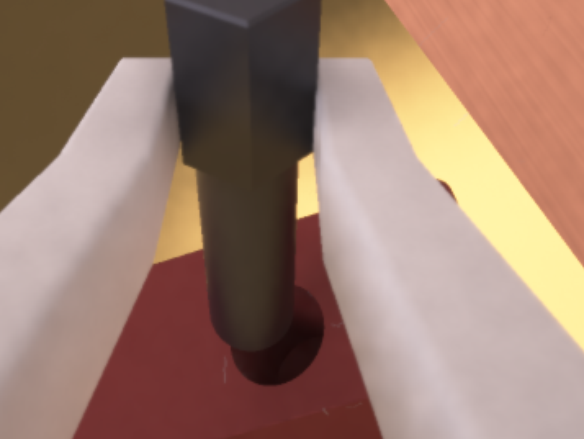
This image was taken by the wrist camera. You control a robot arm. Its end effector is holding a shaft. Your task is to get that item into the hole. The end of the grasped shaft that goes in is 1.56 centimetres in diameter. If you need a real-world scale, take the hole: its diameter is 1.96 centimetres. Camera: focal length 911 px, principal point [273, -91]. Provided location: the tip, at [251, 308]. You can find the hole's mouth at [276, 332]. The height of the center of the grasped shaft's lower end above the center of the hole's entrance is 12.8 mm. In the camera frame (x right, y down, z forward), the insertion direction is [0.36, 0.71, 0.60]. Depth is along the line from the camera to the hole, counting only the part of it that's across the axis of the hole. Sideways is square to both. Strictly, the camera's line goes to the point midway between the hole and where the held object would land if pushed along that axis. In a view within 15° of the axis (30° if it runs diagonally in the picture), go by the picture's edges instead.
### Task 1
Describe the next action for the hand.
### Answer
Tilt the shaft's tail end 15.9° left and 14.4° to the far side, pivoting on its tip. Then push it straight in.

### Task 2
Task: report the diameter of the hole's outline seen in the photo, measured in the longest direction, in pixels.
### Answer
107

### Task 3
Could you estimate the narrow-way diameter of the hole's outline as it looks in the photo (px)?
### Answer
88

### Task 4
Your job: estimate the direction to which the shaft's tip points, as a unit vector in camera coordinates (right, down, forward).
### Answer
[0.00, 0.75, 0.66]

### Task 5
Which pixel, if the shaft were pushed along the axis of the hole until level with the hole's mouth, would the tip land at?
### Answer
[276, 338]

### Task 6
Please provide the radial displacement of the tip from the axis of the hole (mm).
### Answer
1
